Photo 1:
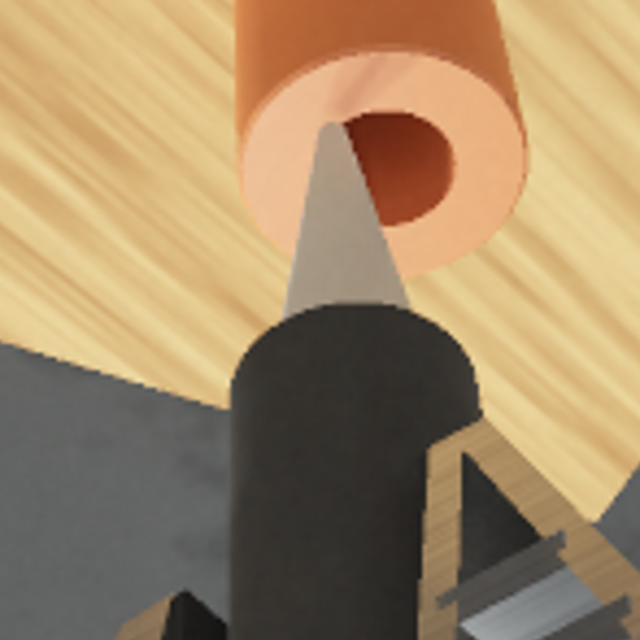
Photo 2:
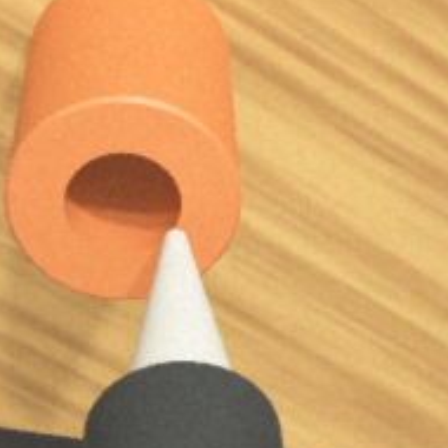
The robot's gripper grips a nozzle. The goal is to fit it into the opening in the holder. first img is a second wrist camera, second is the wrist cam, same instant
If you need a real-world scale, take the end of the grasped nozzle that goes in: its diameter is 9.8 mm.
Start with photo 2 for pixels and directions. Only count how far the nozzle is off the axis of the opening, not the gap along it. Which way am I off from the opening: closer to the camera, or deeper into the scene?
Deeper into the scene.
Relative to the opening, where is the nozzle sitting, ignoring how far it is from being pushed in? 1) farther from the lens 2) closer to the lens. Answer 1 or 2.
1
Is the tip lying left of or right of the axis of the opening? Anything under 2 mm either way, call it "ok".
Right
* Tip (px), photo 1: (332, 133)
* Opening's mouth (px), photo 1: (383, 170)
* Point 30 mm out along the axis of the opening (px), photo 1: (423, 482)
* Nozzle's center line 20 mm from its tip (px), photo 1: (347, 323)
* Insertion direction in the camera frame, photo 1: [-0.02, -0.53, 0.85]
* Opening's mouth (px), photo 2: (122, 204)
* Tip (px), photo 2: (175, 239)
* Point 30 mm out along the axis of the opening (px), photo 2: (112, 426)
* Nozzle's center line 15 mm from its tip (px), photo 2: (178, 343)
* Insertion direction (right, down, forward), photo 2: [0.02, -0.49, 0.87]
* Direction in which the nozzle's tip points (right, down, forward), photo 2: [0.01, -0.50, 0.86]
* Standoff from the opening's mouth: 1.0 mm
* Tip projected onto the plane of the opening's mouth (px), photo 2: (175, 232)
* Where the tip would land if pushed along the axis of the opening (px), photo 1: (331, 125)
